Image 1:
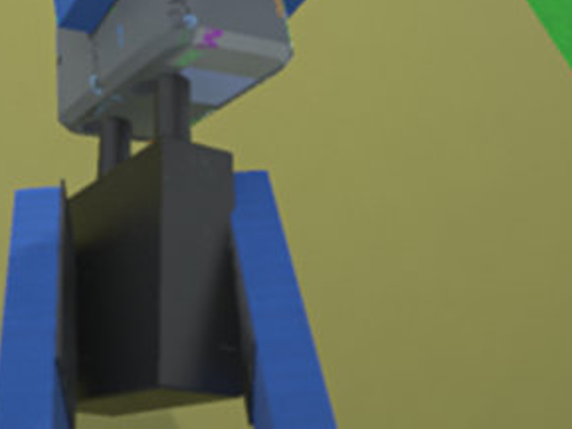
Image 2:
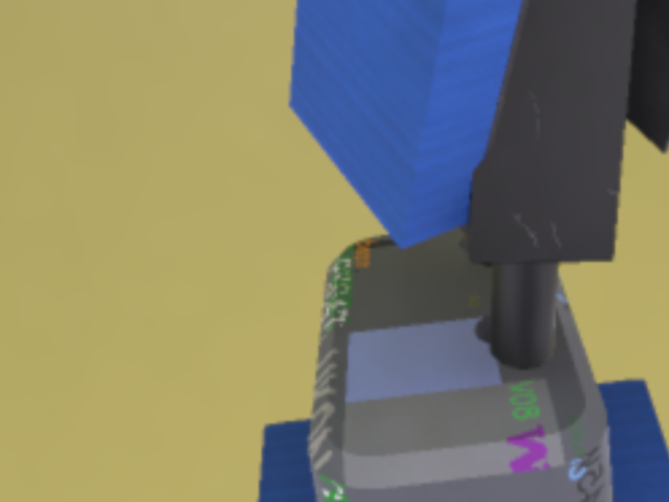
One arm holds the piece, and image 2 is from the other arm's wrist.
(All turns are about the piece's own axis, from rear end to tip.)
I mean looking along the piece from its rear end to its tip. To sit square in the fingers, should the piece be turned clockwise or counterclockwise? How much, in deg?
Counterclockwise, 30.7°
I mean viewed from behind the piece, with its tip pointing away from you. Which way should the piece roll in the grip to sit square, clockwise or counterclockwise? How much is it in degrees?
Counterclockwise, 30.7°
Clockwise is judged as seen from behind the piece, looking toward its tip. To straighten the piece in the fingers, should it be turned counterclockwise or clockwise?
Counterclockwise
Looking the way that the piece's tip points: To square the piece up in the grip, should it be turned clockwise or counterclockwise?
Counterclockwise
